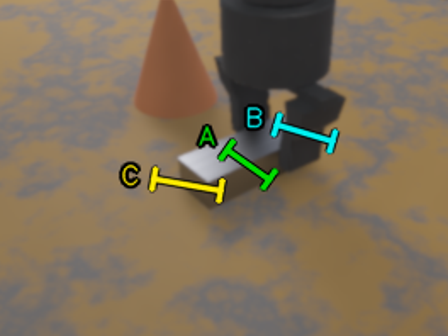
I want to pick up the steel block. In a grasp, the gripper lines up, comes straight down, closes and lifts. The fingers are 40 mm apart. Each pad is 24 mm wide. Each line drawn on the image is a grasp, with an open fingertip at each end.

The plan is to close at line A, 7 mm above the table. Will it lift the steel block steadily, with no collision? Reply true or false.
true
